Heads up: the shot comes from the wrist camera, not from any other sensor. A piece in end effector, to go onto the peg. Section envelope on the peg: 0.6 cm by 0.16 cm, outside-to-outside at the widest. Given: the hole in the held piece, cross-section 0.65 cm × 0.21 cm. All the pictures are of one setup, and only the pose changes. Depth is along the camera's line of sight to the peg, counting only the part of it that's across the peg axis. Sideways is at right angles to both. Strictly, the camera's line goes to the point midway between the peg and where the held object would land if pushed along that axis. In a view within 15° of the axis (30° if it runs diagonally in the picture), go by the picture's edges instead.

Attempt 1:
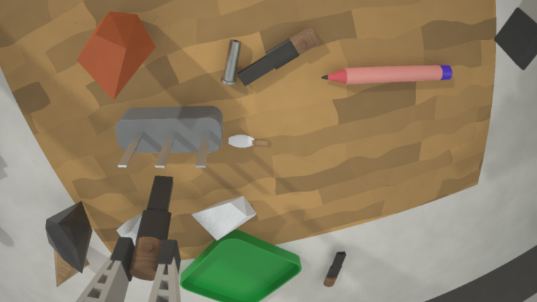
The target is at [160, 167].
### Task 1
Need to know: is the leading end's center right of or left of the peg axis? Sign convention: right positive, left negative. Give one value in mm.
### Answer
4.5

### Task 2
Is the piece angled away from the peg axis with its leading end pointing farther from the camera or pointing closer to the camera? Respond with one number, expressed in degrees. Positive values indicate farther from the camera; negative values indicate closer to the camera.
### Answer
-4

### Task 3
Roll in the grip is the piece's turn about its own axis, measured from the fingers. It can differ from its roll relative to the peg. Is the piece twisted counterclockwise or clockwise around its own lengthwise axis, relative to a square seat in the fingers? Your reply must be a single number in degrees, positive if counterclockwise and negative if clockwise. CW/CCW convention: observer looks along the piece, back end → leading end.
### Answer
-5

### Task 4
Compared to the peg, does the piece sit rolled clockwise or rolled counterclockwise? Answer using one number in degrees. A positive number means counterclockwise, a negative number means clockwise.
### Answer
-5
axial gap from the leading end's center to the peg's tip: 13.0 mm

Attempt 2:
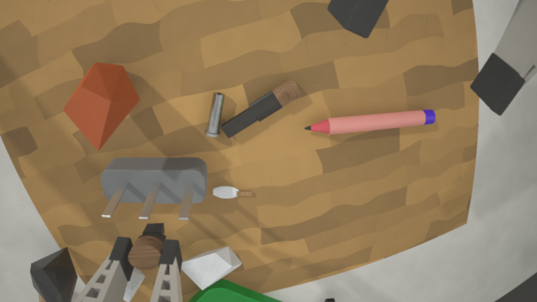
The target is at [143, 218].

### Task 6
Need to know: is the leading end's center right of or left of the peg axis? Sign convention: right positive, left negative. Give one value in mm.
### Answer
8.7

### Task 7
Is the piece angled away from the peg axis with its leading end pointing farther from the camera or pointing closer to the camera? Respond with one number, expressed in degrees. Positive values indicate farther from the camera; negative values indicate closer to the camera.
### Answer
27

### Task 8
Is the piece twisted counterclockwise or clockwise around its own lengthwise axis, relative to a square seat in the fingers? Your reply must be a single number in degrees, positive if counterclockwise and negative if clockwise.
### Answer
3

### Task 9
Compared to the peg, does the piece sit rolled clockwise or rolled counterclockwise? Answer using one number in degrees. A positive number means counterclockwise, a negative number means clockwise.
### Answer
1
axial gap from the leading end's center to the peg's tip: 2.0 mm

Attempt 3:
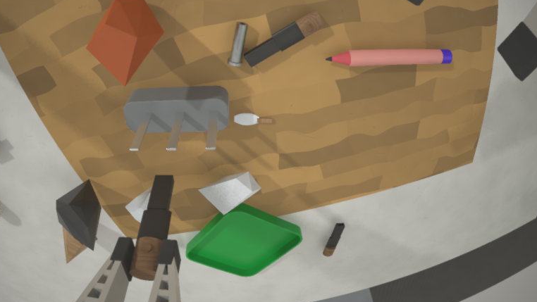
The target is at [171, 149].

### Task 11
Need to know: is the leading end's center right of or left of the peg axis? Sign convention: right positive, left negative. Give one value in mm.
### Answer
0.0

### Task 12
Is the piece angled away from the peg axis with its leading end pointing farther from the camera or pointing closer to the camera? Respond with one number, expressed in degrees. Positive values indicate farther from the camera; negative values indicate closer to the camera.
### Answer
0

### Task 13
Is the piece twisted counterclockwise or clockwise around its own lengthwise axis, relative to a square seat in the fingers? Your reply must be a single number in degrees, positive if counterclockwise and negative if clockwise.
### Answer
0

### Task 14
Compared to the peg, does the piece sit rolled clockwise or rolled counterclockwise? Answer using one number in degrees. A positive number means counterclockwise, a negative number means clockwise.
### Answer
0
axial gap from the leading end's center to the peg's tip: 25.4 mm

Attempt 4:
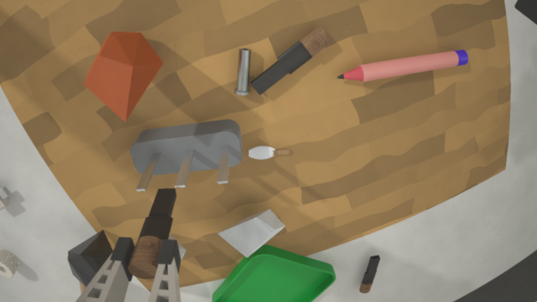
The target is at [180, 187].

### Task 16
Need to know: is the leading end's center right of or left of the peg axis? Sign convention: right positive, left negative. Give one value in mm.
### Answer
-6.2

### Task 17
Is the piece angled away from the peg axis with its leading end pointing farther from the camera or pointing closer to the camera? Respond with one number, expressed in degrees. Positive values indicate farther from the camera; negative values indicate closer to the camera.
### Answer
3

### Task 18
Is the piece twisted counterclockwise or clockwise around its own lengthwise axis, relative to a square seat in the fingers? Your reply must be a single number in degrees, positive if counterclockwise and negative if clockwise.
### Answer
2

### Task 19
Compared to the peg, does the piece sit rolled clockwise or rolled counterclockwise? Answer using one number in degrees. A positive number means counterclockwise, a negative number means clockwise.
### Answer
-5
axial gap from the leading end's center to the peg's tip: 1.2 mm

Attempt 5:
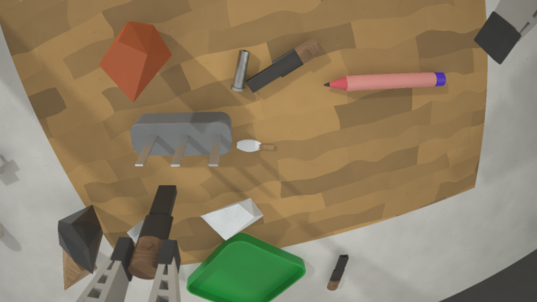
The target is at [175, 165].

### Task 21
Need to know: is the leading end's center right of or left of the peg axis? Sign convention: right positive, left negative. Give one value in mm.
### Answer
0.0

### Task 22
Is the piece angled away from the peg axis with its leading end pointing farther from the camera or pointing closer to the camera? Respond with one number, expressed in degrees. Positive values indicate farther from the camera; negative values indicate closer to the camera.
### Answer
0

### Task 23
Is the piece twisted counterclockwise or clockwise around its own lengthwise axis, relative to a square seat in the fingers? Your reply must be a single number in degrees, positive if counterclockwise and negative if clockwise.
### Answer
0

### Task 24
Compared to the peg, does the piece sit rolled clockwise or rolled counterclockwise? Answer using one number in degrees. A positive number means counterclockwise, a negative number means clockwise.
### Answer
0
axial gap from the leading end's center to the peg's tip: 25.1 mm

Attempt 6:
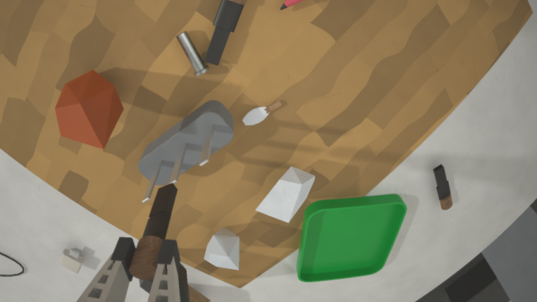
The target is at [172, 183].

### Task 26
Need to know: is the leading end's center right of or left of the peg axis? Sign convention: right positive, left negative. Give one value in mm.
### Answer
-1.7

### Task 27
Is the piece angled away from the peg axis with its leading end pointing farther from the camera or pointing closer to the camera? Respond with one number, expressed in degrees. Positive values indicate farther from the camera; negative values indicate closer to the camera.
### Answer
3

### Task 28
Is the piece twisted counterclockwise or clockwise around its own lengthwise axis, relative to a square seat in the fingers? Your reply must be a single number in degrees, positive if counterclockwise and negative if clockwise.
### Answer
25

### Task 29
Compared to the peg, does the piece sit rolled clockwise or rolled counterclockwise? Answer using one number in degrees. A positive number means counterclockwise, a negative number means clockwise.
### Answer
-11
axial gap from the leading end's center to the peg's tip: 7.3 mm

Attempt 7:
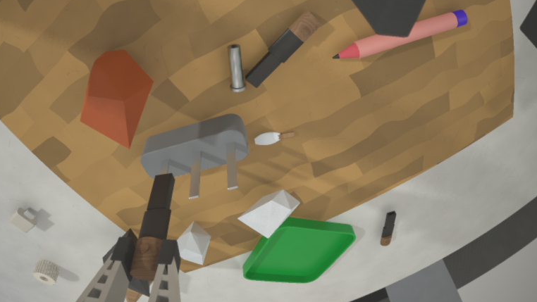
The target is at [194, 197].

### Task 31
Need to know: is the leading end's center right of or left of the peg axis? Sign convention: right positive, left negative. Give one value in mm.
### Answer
-17.8

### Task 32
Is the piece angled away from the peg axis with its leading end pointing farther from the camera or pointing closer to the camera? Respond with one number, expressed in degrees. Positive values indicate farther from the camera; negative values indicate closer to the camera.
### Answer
-1

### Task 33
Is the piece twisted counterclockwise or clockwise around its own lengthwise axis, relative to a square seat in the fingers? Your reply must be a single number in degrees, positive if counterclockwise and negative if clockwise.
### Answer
11

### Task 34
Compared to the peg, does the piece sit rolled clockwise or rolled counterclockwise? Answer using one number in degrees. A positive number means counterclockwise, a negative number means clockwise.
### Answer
-5
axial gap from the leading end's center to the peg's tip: 2.7 mm

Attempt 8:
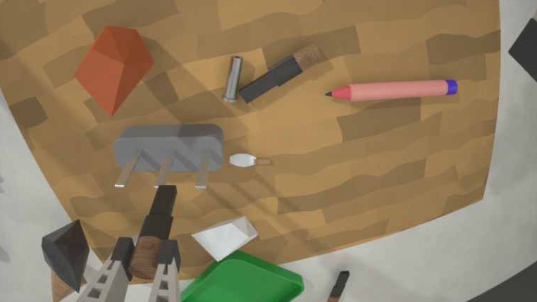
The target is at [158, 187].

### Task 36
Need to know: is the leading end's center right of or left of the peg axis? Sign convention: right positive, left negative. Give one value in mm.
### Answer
5.3

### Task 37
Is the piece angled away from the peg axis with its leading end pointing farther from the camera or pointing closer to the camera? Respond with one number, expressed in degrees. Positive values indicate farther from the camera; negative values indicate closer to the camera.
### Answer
0

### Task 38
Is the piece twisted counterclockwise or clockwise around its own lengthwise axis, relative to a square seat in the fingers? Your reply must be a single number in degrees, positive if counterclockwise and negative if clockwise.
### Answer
0

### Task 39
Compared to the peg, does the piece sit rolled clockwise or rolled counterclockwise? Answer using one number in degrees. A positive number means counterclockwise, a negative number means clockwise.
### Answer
0
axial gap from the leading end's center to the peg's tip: 0.7 mm
